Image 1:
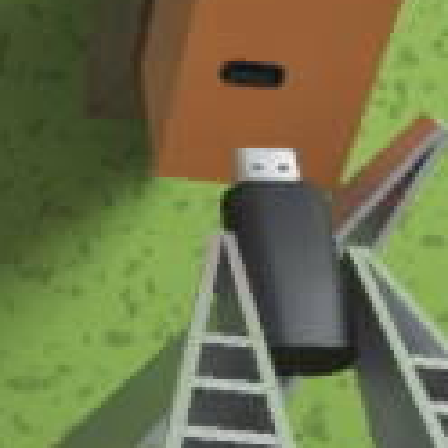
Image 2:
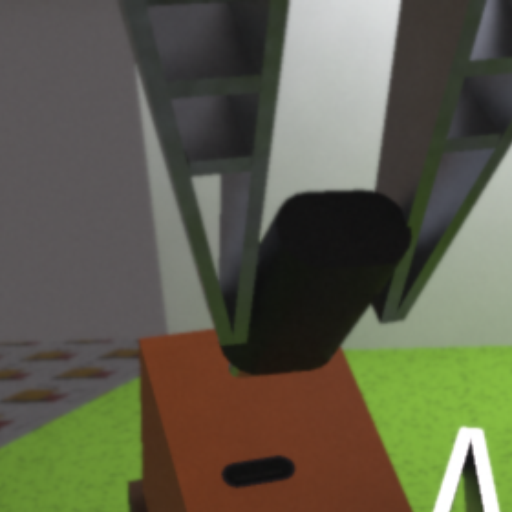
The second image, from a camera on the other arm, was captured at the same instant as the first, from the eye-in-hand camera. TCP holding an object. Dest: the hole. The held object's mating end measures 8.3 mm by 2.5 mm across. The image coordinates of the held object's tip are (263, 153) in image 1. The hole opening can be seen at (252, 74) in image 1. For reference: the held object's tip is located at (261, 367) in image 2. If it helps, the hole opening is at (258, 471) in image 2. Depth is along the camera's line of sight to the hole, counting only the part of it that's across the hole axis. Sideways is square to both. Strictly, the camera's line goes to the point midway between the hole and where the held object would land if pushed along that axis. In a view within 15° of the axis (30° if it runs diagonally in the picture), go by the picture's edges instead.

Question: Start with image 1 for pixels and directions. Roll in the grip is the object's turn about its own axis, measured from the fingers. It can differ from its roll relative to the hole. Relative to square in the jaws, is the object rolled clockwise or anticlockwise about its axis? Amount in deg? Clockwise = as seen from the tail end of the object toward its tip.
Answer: Clockwise, 1°
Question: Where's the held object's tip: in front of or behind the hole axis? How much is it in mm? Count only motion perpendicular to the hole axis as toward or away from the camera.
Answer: 0.0 mm
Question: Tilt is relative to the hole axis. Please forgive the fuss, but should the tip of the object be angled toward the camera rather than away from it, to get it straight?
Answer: No
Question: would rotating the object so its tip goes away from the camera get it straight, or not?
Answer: yes
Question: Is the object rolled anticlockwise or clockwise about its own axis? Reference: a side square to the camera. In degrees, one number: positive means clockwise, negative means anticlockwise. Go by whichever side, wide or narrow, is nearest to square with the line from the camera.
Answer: 23
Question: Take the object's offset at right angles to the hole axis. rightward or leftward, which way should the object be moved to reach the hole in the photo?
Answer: rightward
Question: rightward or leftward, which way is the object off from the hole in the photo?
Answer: leftward
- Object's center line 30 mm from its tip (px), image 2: (341, 234)
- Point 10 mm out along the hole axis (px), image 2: (263, 422)
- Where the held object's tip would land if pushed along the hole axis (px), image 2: (250, 477)
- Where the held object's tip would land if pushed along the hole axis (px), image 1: (242, 77)
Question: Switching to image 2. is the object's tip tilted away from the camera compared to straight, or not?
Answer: yes
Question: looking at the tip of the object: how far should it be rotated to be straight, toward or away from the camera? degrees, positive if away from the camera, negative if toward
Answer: -18°
